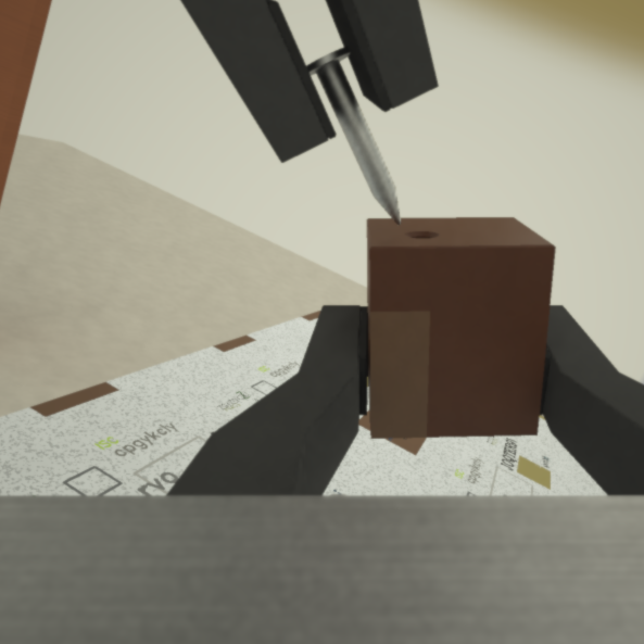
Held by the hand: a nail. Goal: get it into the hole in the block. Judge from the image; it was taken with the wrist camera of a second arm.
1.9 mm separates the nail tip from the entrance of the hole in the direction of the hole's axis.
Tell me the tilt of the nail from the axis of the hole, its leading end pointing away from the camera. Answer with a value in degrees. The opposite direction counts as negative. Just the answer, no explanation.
2.0
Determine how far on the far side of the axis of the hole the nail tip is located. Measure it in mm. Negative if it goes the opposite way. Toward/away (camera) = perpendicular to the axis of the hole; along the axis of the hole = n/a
-0.8
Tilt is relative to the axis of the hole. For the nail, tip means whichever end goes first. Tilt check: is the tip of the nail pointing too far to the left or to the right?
right
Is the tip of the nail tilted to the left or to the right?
The tip is tilted to the right.
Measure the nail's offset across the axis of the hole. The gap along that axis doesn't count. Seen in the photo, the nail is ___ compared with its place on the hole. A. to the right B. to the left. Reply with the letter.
B
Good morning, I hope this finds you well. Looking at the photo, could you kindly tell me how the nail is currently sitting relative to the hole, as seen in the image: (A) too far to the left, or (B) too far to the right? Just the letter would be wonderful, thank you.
A
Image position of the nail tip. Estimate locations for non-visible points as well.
(399, 224)
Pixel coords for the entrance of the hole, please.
(421, 234)
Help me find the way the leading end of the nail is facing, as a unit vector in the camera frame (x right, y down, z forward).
[0.42, 0.86, 0.29]
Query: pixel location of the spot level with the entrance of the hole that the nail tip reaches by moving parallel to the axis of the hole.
(399, 235)
